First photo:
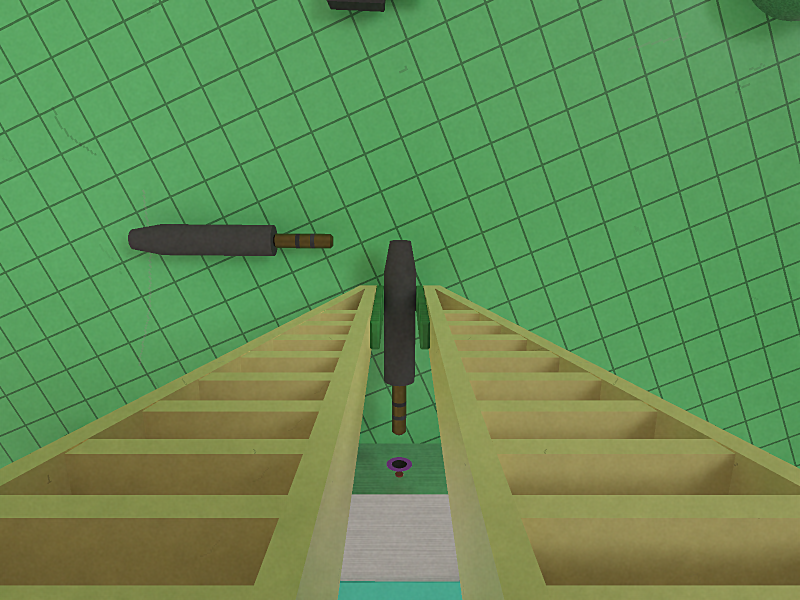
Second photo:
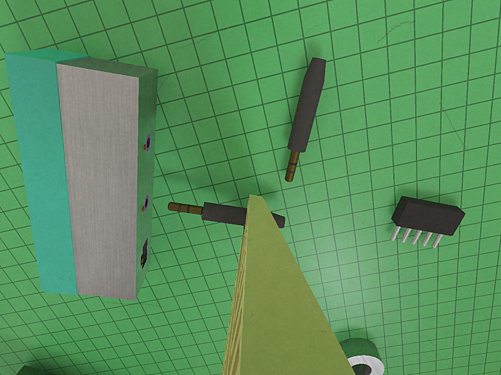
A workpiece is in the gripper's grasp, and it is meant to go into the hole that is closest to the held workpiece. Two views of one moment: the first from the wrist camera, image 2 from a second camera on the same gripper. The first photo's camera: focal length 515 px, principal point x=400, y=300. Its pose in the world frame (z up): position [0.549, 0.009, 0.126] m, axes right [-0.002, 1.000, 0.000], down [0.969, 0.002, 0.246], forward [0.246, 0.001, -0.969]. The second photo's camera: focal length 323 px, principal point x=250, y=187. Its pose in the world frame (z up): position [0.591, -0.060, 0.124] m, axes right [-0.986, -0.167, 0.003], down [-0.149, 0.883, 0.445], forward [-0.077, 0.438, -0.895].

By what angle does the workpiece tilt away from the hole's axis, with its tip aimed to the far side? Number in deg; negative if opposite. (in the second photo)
0
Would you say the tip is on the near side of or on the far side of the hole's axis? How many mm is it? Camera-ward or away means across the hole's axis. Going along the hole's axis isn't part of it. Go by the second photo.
0.1 mm to the near side
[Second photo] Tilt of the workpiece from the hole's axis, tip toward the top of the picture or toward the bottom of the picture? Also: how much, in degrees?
0°
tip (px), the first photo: x=399, y=432
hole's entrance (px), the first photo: x=399, y=464
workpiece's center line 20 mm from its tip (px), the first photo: x=399, y=356
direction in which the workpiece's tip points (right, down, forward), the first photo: [-0.01, 0.97, 0.24]
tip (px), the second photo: x=168, y=205
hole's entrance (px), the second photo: x=146, y=202
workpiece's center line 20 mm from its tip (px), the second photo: x=217, y=212
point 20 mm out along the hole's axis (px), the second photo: x=196, y=210
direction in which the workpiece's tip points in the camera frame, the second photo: [-0.99, -0.15, -0.08]
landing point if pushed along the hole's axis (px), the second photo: x=146, y=202
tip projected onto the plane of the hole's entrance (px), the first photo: x=398, y=464
